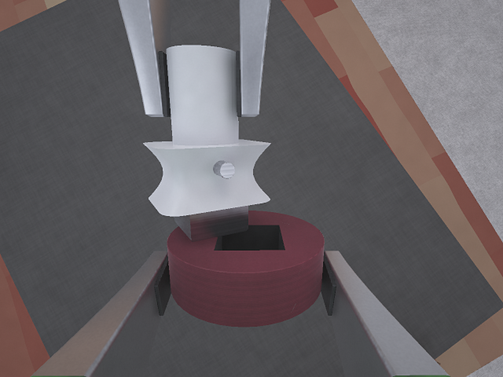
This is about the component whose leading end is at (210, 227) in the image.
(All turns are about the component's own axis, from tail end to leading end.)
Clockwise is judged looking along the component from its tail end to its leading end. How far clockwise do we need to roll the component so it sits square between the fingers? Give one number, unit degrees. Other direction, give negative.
29

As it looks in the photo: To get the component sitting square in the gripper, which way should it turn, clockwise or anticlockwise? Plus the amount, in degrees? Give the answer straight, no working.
Clockwise, 29°
